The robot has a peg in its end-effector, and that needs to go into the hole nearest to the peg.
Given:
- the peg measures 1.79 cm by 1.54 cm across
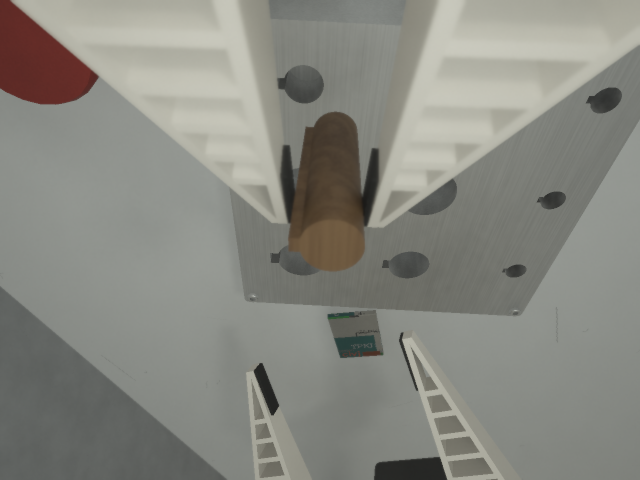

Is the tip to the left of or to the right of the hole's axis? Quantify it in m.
Right, 0.0131 m
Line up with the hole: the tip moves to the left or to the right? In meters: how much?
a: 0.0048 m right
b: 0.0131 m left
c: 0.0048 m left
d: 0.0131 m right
b
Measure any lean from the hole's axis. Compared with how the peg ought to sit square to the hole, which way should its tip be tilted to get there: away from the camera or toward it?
Toward it
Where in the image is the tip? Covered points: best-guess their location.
(335, 133)
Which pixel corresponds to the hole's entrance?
(303, 84)
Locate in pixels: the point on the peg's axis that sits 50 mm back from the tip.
(332, 216)
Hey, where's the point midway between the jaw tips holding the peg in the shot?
(328, 211)
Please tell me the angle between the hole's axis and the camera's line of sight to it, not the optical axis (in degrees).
26°
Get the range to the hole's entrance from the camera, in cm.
18.8 cm
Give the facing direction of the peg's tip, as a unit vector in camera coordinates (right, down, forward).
[0.04, -0.61, 0.79]
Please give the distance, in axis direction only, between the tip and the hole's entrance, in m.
0.0344 m
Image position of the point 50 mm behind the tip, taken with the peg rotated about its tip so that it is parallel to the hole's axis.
(332, 235)
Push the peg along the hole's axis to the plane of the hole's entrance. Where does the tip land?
(336, 86)
